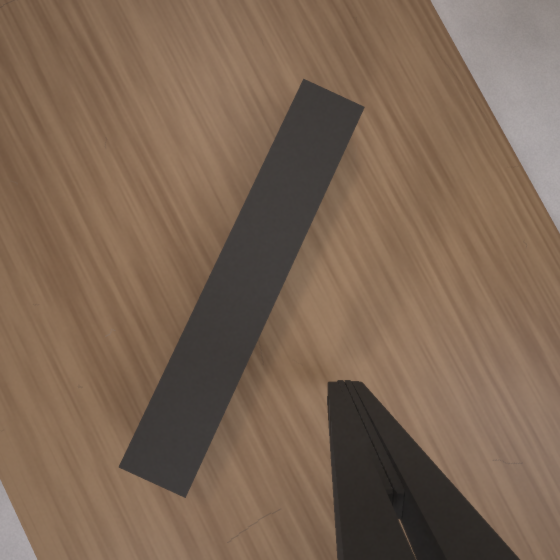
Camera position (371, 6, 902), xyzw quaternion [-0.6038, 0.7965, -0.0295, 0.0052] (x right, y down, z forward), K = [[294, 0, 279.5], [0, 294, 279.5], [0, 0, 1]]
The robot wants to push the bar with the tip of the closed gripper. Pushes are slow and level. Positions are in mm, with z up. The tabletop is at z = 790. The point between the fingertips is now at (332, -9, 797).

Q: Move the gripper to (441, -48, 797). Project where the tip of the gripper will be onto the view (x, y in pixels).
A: (361, 76)

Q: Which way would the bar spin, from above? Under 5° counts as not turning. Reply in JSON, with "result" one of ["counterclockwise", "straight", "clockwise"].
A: {"result": "straight"}

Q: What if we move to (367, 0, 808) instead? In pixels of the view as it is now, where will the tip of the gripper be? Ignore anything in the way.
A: (293, 302)
